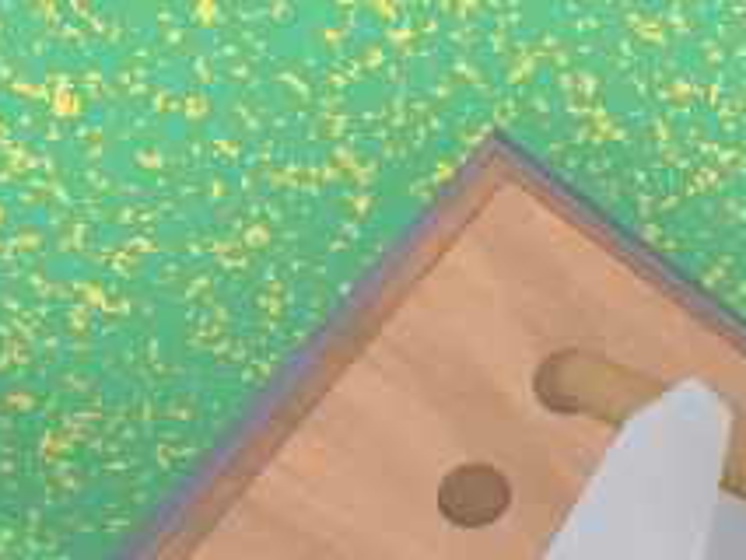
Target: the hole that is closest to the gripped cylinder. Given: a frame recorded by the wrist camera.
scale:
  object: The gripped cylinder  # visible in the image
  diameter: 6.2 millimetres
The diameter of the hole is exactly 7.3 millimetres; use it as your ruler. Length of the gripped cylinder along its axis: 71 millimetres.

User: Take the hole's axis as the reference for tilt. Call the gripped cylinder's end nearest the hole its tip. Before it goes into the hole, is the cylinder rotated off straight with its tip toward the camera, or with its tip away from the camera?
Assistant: It's rotated with its tip away from the camera.
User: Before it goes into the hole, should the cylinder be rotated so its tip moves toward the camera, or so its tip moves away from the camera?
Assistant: It should be rotated so its tip moves toward the camera.
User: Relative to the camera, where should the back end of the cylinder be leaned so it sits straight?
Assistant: Away from the camera
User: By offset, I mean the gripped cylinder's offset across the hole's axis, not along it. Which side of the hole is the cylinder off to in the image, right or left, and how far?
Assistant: Right, 2 mm
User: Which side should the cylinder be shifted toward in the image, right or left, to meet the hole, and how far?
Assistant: Left, 2 mm
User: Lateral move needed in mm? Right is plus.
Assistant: -2 mm
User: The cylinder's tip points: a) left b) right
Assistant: a
